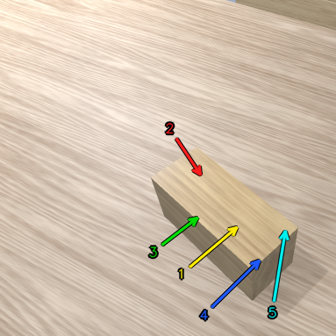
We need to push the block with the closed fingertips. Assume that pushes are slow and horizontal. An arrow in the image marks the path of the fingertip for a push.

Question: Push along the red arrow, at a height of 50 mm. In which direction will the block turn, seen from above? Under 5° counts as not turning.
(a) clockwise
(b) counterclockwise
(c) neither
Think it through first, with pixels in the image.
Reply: The push goes from (176, 139) to (200, 174).
In the image, it goes mostly down.
The center of mass is at (223, 221). Projected to the push's height, it's at (221, 206).
The push's line passes through the center of mass.
Pushing down, through the center of mass, slides it with almost no turn.
Answer: c
